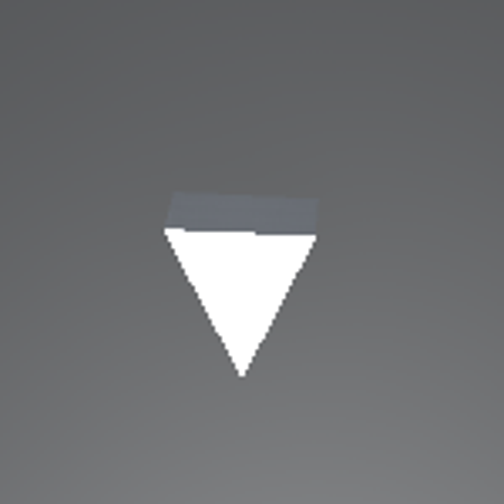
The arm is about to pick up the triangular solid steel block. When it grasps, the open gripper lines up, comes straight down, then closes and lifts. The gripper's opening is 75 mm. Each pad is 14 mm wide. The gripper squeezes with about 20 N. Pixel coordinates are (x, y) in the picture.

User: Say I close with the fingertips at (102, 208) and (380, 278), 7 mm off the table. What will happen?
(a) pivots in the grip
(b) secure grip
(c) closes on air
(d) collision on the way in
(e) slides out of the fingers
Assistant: b
